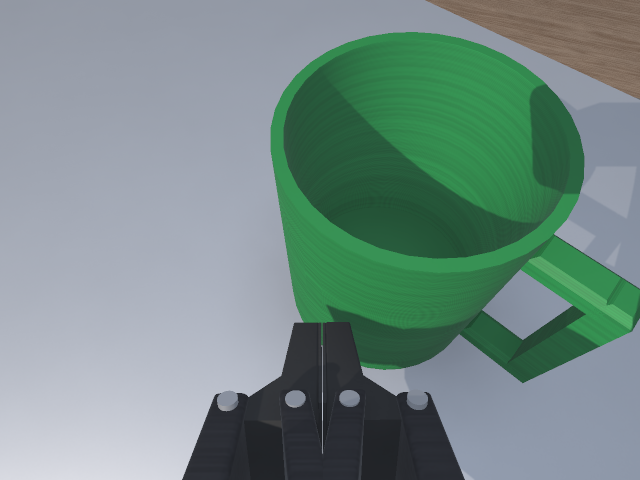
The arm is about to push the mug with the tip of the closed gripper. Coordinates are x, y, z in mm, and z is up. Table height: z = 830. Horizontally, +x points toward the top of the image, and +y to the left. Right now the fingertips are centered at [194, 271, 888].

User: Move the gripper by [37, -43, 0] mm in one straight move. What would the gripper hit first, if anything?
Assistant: The mug
